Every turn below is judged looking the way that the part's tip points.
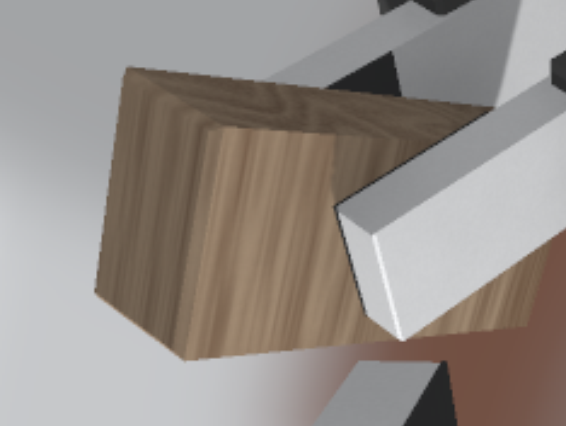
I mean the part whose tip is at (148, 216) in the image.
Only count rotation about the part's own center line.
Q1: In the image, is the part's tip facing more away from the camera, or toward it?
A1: toward
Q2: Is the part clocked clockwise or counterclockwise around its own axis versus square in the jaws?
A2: clockwise
